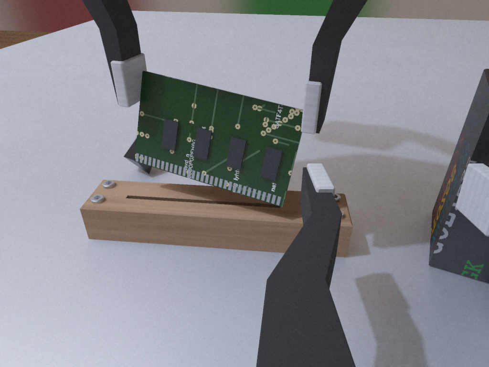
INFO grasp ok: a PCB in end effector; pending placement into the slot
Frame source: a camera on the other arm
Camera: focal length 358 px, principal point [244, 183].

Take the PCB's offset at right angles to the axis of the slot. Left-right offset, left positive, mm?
-2 mm
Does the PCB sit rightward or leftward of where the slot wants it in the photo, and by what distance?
Rightward, 2 mm
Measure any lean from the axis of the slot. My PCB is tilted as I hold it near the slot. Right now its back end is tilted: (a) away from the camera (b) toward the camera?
a
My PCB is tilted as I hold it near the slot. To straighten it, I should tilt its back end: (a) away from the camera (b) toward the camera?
b
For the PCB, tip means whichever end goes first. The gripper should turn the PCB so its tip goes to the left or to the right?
So the tip goes to the right.
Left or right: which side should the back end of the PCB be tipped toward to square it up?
Left
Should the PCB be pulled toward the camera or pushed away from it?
pushed
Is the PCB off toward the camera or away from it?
toward
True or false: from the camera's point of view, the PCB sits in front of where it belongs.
True
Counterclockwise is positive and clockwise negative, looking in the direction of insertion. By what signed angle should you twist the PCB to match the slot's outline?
+13.4°
